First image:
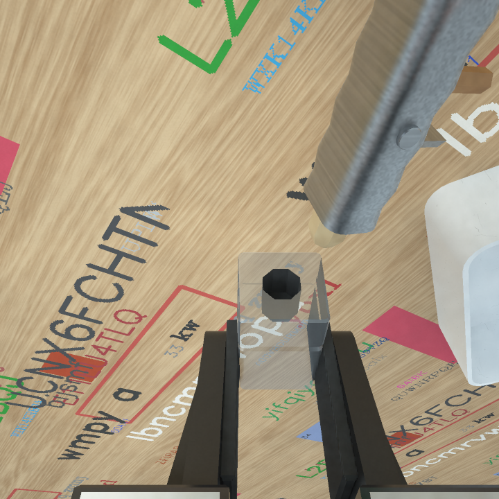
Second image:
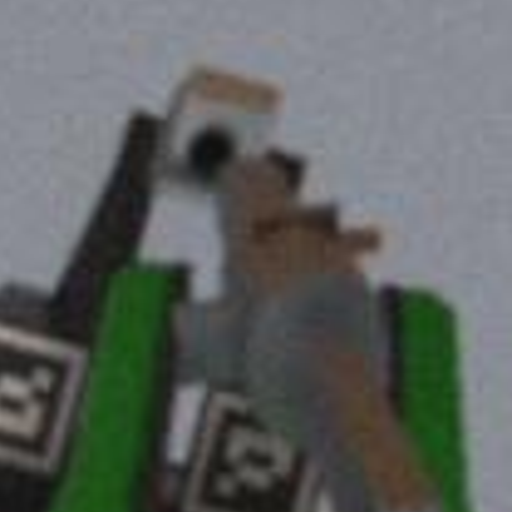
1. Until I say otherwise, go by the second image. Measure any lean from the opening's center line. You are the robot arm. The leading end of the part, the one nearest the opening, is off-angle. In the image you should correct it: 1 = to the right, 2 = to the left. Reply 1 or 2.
1
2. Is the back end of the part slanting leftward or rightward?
It slants rightward.
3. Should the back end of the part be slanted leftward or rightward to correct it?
It should be slanted leftward.
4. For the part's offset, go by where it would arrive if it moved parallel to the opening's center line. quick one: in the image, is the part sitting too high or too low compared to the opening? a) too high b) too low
b
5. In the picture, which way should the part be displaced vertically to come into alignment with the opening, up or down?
Up
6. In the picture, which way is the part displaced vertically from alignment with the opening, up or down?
Down
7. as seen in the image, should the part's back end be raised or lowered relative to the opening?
it should be raised.
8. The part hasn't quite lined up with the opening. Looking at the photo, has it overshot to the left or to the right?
It has overshot to the right.
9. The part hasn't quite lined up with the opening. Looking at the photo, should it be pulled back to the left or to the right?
It should be pulled back to the left.
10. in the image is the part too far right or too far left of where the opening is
too far right
